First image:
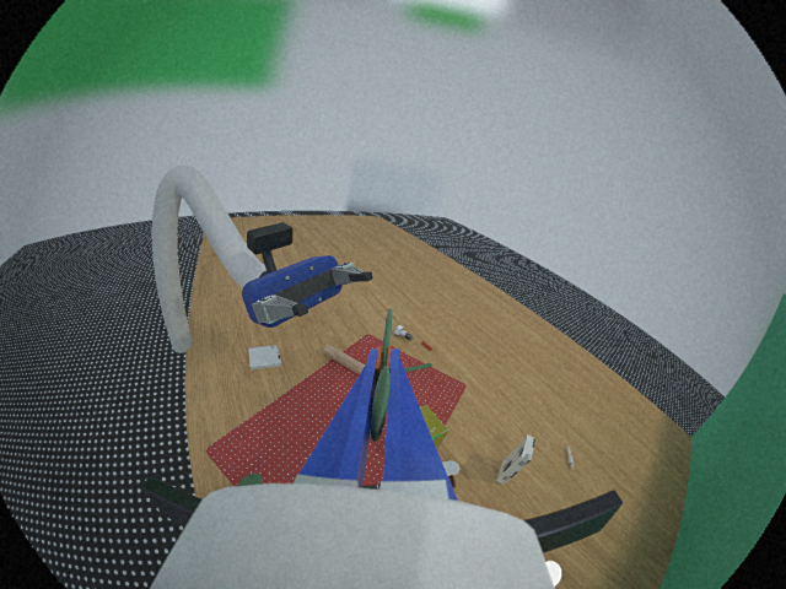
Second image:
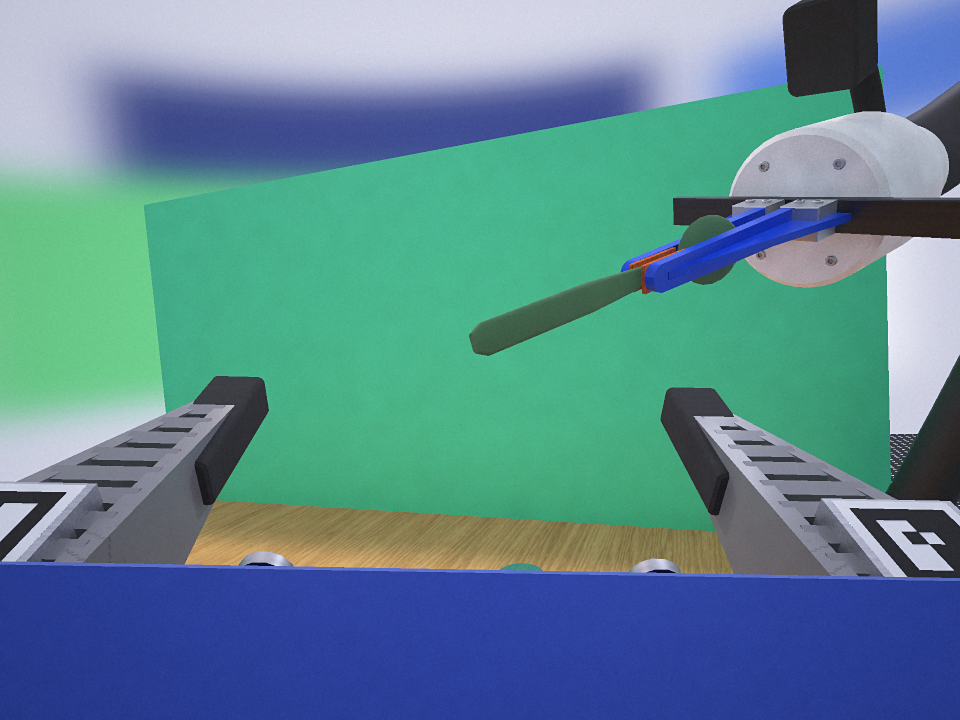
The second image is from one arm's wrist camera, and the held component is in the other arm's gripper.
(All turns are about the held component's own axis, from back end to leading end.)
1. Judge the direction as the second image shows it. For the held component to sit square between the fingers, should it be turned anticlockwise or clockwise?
Clockwise
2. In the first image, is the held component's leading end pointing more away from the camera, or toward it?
Away
